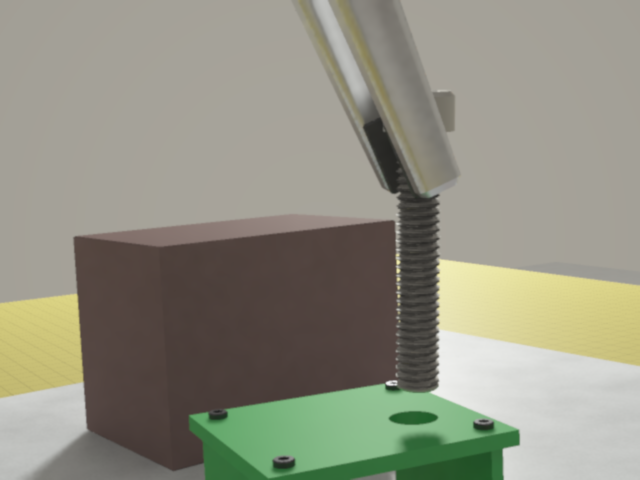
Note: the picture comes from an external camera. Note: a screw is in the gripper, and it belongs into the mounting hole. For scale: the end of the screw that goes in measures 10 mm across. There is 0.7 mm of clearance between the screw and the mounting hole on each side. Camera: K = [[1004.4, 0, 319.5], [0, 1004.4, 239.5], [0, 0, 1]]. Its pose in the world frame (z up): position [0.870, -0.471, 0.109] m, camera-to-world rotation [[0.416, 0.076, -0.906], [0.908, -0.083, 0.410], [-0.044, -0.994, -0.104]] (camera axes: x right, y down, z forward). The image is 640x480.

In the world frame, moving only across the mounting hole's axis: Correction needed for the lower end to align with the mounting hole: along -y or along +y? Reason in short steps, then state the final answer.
Move right ≈ -1.2 mm, along [0.49, 0.87, 0.00]
Move farther from the camera ≈ -0.2 mm, along [-0.87, 0.49, 0.00]
y: -1.2 × 0.87 + -0.2 × 0.49 = -1.1 mm
So: -y
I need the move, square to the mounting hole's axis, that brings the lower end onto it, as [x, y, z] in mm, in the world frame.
[-0.5, -1.2, 0.0]
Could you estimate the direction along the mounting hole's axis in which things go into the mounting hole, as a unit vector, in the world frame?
[0.00, 0.00, -1.00]
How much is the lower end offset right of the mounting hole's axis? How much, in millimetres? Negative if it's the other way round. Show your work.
Lower end at (417, 386), mounting hole at (413, 417)
Gap along the axis ≈ 7.2 mm
Pushed straight in, it lands at (418, 417)
Its miss has a component of 5.5 px right
Scale that way ≈ 4.41 px/mm
Offset = 5.5 / 4.41 = 1.2 mm
So: +1.2
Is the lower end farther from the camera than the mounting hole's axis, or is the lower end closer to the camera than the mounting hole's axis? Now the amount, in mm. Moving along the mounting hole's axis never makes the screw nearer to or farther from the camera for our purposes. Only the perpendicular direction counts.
0.2 mm farther
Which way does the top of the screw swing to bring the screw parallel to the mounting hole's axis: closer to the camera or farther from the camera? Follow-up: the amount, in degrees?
4° farther
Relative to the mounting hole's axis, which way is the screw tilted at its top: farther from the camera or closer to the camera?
closer
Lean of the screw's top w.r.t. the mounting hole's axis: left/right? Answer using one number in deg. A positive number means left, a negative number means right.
-2
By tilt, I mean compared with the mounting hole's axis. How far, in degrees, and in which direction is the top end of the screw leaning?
2° to the right
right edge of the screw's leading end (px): (438, 386)
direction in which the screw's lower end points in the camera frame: [0.01, 0.98, 0.18]
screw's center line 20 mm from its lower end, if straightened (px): (414, 299)
